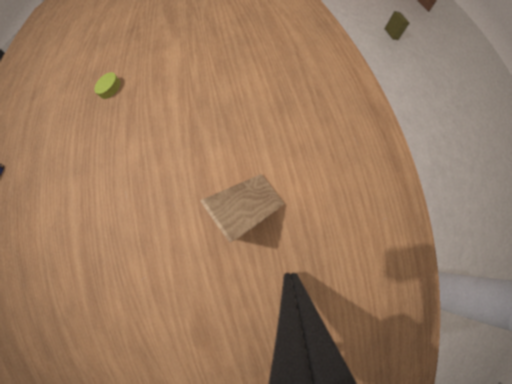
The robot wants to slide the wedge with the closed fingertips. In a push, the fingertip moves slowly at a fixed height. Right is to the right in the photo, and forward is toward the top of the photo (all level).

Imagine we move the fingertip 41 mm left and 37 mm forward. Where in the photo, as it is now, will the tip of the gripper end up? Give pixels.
(233, 224)

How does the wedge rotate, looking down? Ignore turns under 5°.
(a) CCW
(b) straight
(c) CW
c
